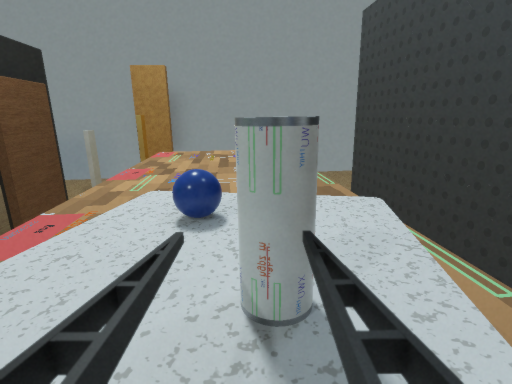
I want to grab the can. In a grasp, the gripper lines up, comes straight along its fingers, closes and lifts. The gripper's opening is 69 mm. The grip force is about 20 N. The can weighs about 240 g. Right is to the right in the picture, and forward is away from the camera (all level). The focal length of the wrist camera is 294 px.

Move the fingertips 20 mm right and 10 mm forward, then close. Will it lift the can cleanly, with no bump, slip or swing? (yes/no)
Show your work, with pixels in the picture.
Open fingertips: (220, 230) and (333, 229)
Their height above the table: 67 mm
Way in: clear.
The fingers overlap it by 3 mm from their tips.
They only catch its edge, so the first finger pushes it aside.
Answer: no

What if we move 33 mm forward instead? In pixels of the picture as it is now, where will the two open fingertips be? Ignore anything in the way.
(195, 218) and (295, 216)

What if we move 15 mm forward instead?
(189, 227) and (298, 226)

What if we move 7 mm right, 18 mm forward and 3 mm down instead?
(201, 230) and (308, 229)

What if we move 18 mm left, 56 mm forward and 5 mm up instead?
(176, 202) and (267, 201)

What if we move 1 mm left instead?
(182, 237) and (301, 235)

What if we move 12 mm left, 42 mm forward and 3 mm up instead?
(180, 210) and (276, 209)

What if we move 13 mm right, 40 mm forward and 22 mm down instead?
(217, 243) and (311, 242)
